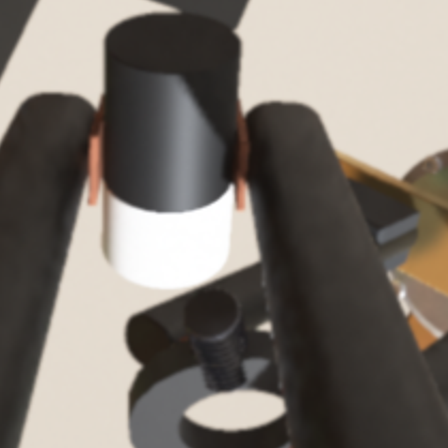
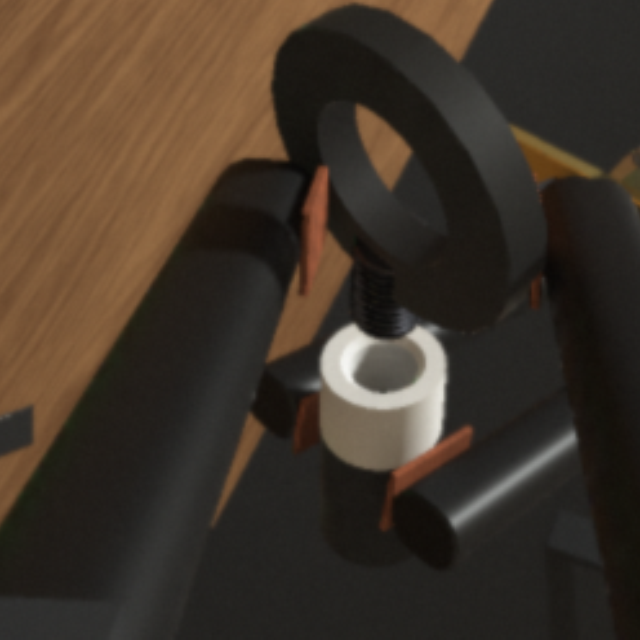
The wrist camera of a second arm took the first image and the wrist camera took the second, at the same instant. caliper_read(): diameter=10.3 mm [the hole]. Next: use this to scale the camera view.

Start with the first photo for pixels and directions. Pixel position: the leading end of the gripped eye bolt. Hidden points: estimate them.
(211, 312)
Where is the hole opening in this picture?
(164, 243)
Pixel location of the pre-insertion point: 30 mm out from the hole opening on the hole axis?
(158, 396)
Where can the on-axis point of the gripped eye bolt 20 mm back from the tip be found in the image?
(229, 382)
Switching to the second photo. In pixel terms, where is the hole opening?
(383, 361)
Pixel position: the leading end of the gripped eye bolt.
(386, 309)
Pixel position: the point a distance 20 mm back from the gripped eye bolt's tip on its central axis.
(394, 217)
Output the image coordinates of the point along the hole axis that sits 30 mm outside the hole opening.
(390, 195)
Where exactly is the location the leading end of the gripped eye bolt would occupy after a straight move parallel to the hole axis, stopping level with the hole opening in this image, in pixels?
(381, 421)
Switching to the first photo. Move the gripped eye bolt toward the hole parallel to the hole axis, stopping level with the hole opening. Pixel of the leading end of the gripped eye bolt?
(217, 209)
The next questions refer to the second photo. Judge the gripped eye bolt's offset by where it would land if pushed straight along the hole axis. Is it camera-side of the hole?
Yes.
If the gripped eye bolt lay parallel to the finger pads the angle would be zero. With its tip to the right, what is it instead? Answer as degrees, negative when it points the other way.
-2
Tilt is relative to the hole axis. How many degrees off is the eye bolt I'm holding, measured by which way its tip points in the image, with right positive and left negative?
-2°
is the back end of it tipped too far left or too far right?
right
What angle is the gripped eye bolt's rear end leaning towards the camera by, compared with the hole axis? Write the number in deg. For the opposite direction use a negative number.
17
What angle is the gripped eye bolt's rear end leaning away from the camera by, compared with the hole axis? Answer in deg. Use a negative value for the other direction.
-17
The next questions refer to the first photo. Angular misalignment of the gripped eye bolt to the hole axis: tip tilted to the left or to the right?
left
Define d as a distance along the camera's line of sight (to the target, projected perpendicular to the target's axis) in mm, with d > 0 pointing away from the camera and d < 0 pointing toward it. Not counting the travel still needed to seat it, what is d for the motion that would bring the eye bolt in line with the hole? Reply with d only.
-9
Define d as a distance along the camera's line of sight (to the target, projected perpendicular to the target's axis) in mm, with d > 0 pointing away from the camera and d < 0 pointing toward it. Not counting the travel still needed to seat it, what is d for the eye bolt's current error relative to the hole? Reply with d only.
9
